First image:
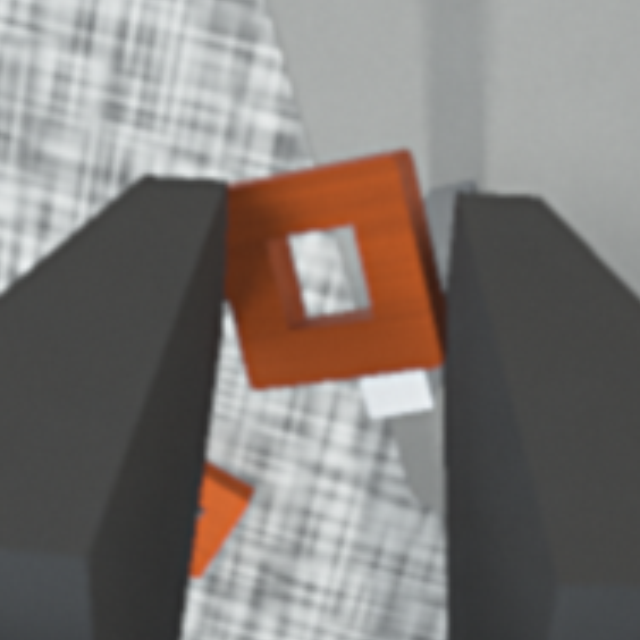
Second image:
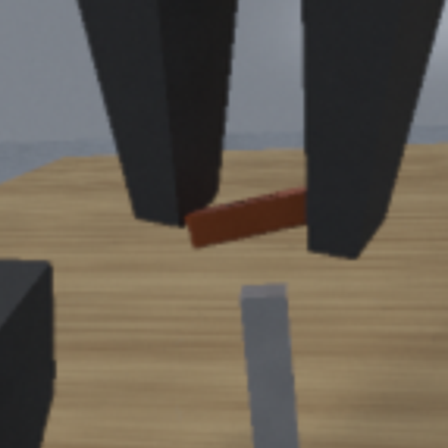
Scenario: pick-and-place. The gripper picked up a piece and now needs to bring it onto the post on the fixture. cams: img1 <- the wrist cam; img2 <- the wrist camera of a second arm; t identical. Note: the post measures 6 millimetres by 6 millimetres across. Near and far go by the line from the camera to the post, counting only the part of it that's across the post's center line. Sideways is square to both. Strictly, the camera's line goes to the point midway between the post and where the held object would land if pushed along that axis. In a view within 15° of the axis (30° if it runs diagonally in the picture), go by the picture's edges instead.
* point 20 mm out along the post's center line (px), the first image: (353, 492)
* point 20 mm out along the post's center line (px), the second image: (250, 140)
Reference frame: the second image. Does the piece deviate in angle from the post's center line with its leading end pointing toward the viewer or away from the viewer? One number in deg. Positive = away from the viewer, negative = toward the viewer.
-9.0
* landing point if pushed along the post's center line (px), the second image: (261, 264)
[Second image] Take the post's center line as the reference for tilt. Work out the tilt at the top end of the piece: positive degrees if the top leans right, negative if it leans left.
-7.6°
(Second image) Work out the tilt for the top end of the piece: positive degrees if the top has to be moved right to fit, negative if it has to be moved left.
+7.6°
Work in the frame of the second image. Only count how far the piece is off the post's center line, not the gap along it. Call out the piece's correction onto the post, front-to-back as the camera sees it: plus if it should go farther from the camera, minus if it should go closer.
-13.8 mm
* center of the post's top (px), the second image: (263, 290)
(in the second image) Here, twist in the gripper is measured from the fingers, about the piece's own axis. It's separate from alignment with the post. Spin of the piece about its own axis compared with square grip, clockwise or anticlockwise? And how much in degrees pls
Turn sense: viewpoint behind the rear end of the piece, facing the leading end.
anticlockwise, 17.5 deg
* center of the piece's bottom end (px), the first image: (339, 266)
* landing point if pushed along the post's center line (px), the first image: (349, 246)
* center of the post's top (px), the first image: (393, 383)
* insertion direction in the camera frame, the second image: [0.09, 0.97, 0.21]
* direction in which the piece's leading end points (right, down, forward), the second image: [0.22, 0.97, 0.05]
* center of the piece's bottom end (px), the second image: (259, 231)
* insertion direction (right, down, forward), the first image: [0.23, -0.26, 0.94]
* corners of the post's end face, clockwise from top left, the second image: (241, 286), (286, 282), (286, 295), (239, 298)
